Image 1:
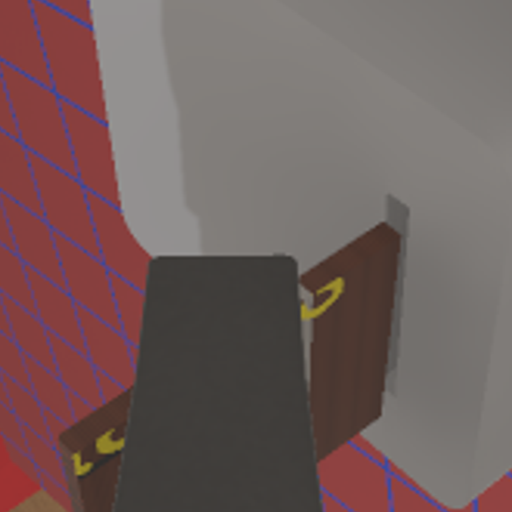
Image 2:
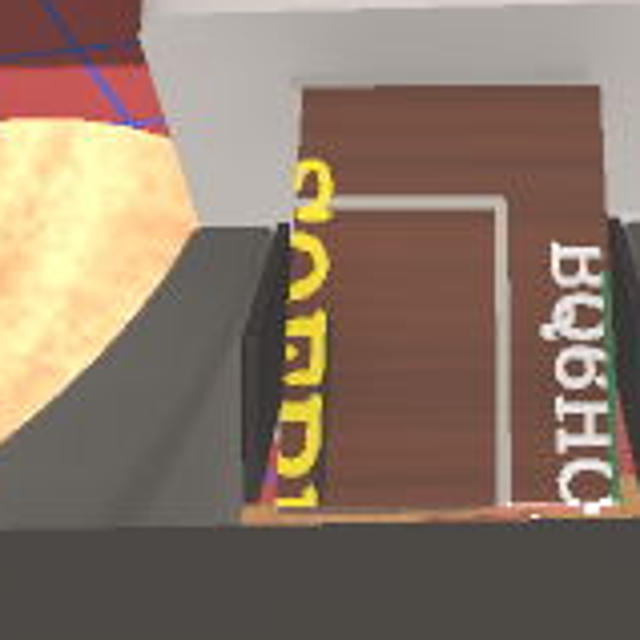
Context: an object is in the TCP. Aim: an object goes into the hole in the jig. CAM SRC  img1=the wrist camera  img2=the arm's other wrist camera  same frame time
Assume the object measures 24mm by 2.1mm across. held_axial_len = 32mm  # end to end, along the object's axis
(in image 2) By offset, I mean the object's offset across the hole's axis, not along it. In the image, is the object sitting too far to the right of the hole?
Yes

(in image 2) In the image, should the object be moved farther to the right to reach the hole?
No

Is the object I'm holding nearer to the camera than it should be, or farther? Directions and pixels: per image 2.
It's nearer than it should be.

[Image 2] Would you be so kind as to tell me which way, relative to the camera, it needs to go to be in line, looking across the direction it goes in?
Away from the camera

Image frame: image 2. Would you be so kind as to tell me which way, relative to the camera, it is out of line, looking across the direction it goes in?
Toward the camera
